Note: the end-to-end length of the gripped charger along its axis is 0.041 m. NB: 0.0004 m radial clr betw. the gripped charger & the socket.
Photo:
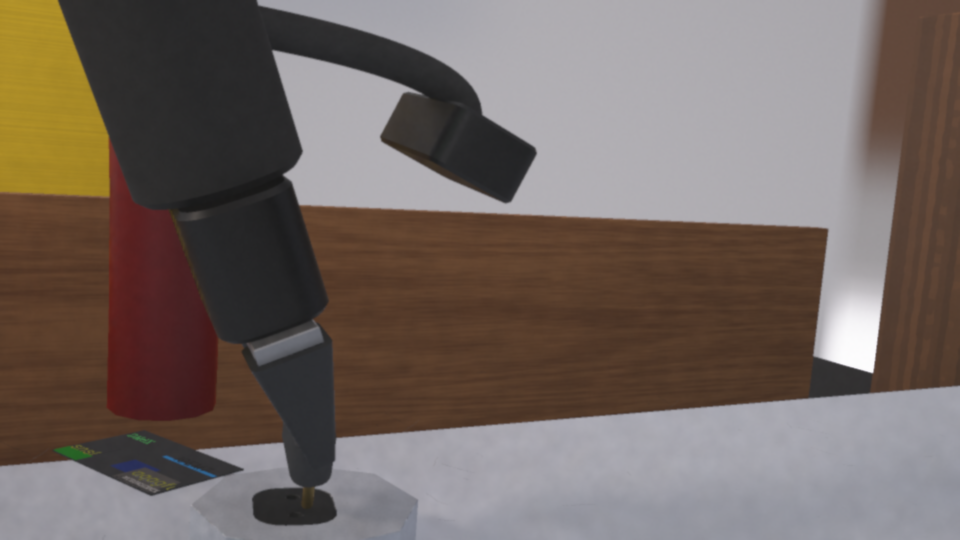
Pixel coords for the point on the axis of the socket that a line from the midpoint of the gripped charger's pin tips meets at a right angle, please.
(295, 487)
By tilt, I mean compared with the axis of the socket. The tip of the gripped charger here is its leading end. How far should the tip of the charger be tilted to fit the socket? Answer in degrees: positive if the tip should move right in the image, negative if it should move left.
+2°
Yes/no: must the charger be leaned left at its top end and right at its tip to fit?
yes
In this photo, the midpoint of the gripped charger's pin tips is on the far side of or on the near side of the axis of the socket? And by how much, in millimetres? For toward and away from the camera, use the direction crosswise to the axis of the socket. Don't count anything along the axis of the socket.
2.5 mm to the far side
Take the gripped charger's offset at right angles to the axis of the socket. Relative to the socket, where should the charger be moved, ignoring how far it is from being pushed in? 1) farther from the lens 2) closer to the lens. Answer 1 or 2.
2
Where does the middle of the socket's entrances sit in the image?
(294, 505)
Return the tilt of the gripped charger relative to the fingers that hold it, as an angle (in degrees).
30
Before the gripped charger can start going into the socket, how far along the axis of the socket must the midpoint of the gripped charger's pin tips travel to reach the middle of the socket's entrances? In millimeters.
7.3 mm
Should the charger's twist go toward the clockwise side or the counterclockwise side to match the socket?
clockwise
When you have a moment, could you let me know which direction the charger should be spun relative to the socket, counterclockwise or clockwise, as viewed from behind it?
Clockwise
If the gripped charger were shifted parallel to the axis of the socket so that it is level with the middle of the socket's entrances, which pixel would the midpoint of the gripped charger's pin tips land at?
(302, 503)
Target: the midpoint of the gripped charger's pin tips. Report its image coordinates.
(302, 485)
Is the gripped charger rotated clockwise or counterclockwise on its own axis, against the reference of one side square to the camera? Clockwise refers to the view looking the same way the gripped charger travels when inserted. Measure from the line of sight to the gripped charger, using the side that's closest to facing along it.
Counterclockwise
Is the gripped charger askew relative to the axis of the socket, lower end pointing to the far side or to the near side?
Far side
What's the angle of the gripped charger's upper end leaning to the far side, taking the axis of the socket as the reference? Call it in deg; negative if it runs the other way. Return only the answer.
-32
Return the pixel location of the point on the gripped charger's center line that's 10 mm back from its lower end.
(304, 469)
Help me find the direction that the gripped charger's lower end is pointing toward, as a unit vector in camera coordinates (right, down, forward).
[-0.18, 0.76, 0.62]
